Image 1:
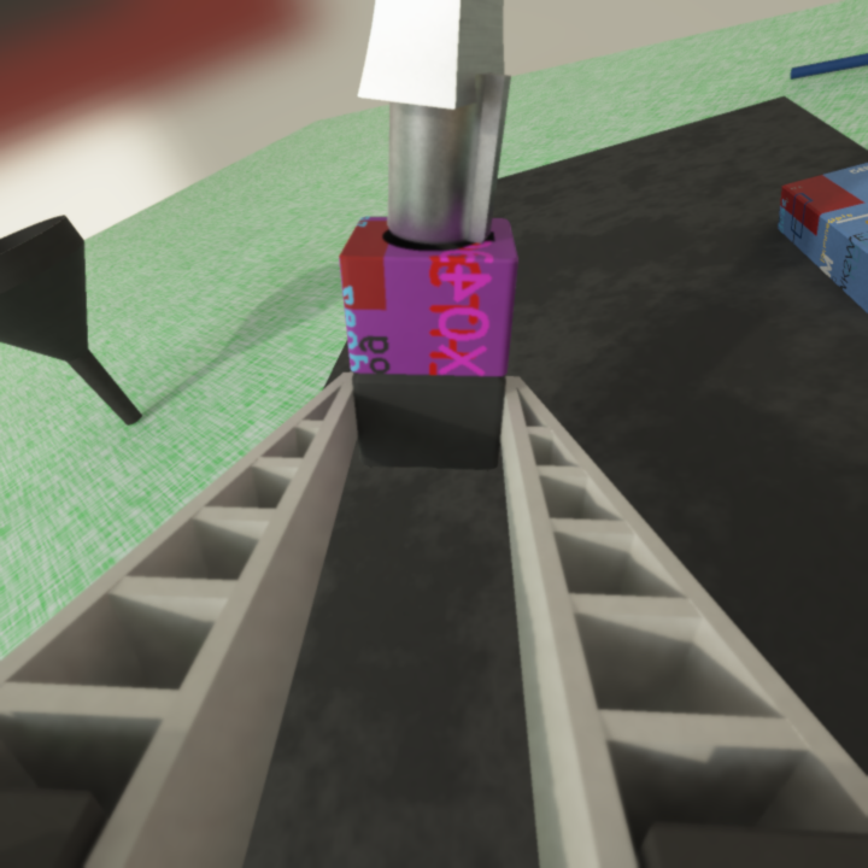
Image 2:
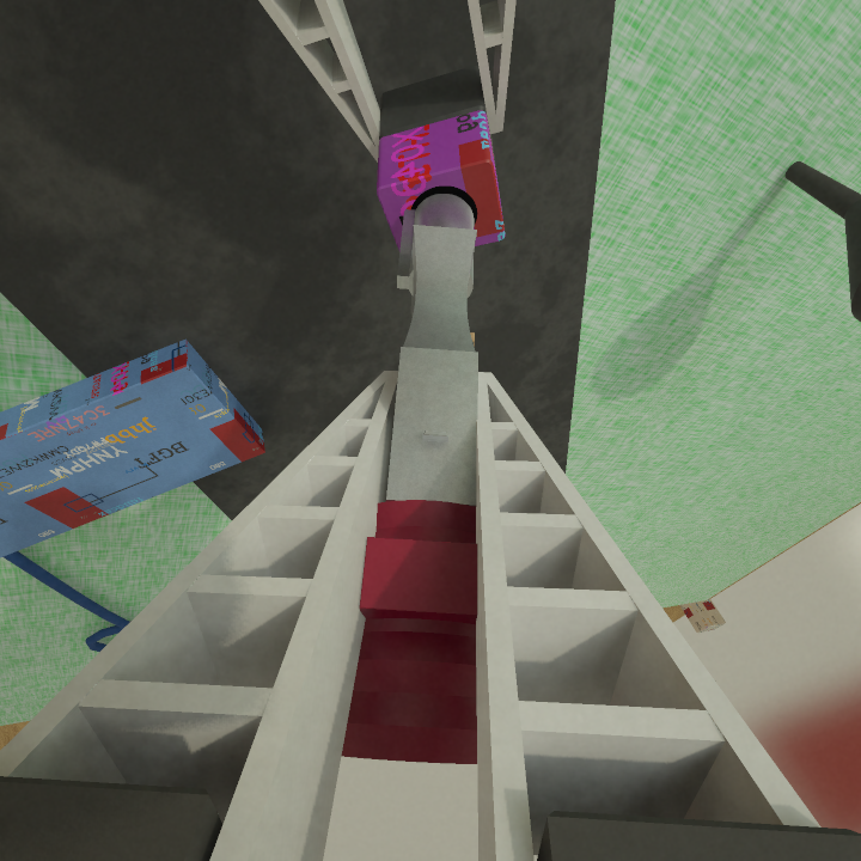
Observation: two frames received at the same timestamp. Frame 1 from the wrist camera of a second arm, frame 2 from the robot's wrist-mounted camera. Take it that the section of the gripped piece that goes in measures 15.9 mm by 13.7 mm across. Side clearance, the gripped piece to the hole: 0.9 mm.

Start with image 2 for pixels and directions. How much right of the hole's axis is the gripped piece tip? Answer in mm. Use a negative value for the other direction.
0.0
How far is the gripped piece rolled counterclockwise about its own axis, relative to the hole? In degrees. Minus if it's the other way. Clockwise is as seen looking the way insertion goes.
-18
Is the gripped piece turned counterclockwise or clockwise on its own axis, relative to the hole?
clockwise
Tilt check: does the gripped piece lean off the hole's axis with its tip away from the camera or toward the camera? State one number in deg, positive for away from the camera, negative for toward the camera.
0
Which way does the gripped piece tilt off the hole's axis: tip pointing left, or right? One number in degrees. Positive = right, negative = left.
+4
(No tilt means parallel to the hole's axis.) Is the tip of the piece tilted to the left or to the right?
The tip is tilted to the right.
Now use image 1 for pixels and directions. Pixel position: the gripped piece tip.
x=431, y=230
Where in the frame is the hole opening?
x=431, y=235
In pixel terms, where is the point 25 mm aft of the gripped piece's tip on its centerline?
x=444, y=29
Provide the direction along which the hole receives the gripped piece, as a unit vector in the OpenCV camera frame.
[0.00, 0.80, 0.60]
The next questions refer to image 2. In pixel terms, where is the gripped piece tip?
x=443, y=218
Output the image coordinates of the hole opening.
x=443, y=216
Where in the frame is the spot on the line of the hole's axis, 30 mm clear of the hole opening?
x=448, y=314
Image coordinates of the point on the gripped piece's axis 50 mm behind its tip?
x=434, y=402
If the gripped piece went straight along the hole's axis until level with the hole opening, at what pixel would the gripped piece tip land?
x=443, y=216
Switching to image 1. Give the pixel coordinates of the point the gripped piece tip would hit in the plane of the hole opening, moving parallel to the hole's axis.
x=431, y=235
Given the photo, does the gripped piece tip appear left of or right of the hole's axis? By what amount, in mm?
0.0 mm
